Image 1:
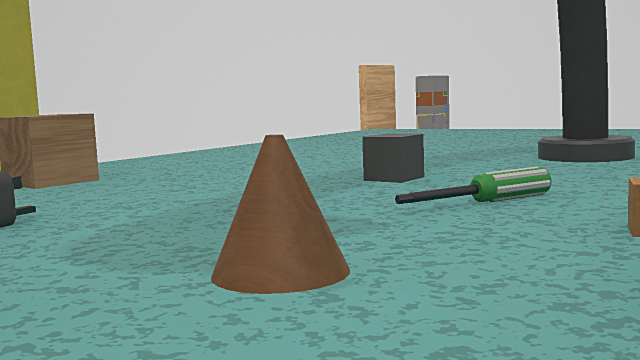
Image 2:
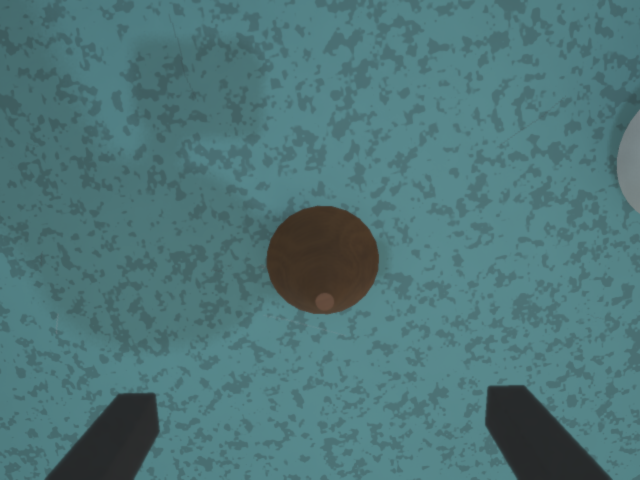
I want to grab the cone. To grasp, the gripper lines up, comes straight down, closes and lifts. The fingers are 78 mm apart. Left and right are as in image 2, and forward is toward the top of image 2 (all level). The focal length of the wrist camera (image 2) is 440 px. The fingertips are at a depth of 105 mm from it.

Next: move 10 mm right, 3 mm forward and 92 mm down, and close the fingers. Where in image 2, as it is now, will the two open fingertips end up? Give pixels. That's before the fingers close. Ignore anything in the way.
[254, 280] and [431, 277]

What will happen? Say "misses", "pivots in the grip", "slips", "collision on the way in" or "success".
success

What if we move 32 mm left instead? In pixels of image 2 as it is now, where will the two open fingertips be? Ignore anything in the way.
[20, 413] and [349, 406]

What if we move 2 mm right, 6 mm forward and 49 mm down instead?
[212, 311] and [439, 306]

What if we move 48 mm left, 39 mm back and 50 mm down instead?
[82, 426] and [295, 421]

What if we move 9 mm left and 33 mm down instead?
[167, 348] and [418, 343]
